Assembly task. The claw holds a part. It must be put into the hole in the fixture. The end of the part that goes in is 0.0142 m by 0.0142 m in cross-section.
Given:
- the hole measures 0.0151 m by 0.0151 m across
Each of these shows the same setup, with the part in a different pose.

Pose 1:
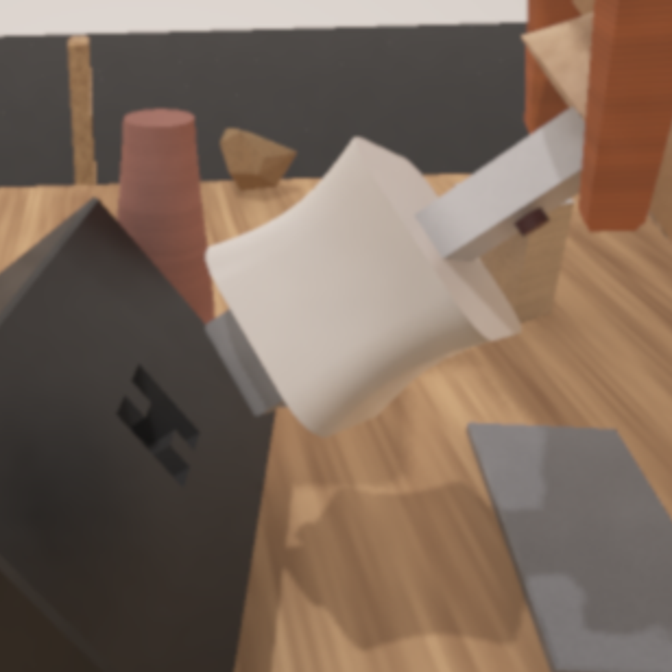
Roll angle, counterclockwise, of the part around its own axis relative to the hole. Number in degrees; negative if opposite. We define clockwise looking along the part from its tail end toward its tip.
-29
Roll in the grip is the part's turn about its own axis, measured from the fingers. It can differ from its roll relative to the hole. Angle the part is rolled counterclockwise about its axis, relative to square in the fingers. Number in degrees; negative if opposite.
-29
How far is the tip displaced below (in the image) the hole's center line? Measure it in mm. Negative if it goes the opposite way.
0.0
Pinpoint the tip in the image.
(249, 368)

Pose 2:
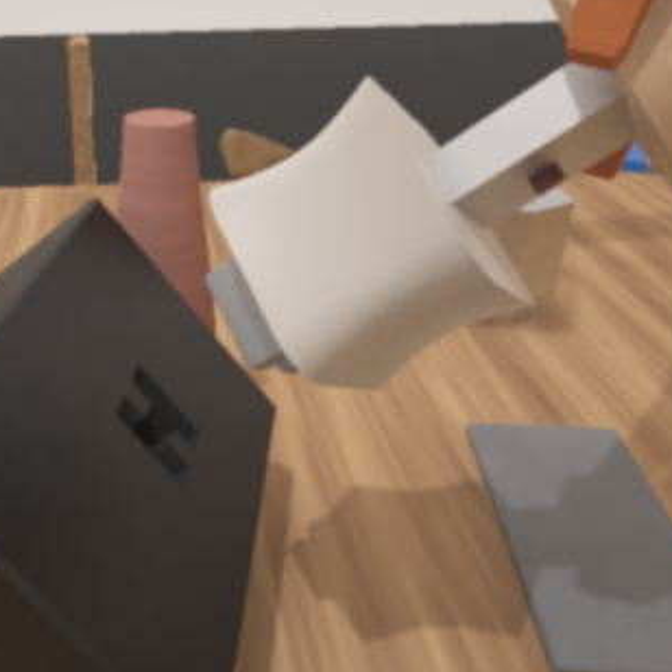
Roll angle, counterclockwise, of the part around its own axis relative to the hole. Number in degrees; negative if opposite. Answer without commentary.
-37
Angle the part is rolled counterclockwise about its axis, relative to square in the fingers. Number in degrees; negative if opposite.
-1
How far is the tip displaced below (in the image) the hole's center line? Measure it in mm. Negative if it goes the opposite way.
-4.8
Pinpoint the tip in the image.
(249, 327)
